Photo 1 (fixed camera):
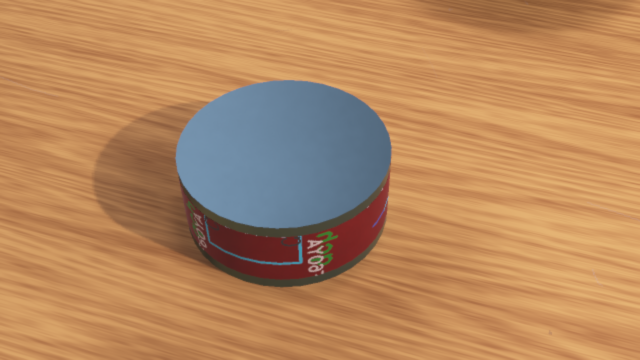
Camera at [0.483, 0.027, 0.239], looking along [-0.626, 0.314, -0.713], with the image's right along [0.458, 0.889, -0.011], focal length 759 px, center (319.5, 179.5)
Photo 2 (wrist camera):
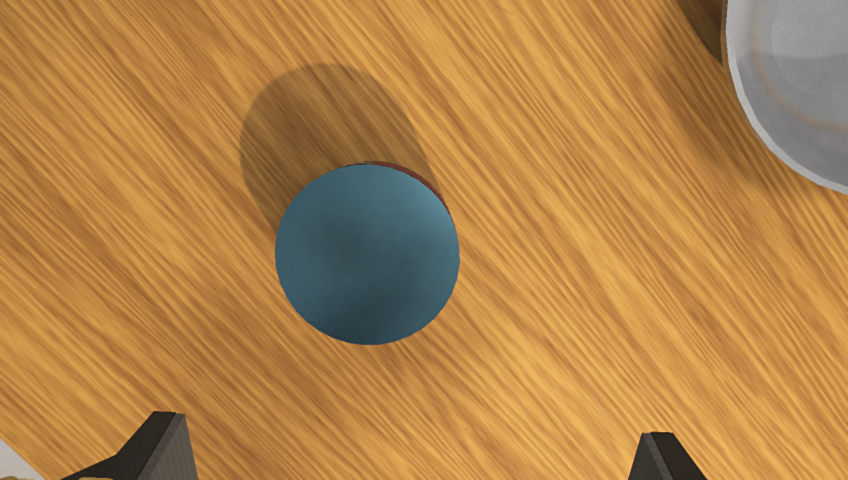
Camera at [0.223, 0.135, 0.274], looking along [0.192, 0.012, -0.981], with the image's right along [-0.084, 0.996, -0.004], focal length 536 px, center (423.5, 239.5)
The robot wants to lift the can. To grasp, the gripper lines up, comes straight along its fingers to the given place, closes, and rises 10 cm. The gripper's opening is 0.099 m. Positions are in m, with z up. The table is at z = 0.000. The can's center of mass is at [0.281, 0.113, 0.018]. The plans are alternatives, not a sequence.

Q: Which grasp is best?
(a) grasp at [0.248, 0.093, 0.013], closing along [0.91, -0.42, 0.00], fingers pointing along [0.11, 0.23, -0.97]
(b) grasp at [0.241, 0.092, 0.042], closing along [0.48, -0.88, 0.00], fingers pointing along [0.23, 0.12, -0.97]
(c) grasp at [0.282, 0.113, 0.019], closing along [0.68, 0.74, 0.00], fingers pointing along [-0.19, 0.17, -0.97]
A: (c)

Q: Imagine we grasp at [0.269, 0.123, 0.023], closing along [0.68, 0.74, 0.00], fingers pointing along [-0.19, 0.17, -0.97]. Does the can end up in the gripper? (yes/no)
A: yes

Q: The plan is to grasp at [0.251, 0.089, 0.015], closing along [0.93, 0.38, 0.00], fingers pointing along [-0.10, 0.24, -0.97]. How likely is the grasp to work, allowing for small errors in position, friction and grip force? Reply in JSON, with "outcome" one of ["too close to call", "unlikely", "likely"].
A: {"outcome": "unlikely"}

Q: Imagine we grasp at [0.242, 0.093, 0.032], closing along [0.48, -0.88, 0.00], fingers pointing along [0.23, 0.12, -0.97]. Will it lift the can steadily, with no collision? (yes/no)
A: no

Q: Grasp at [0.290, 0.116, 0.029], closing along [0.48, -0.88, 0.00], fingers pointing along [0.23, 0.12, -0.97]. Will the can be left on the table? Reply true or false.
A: false

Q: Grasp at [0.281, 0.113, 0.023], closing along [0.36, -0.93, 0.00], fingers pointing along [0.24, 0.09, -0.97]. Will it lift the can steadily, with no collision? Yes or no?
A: Yes

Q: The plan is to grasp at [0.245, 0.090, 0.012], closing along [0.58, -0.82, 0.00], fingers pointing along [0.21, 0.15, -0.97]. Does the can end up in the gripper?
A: No

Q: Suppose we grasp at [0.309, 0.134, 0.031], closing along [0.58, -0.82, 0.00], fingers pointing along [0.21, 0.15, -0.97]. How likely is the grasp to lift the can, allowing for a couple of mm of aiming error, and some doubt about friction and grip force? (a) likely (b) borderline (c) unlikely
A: b

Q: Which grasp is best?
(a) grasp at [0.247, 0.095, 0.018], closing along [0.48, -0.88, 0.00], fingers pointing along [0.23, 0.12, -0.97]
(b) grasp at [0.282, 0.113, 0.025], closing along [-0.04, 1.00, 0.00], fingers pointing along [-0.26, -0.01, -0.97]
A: (b)

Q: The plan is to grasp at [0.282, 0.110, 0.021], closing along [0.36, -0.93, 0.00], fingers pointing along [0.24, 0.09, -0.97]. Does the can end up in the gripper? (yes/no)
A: yes
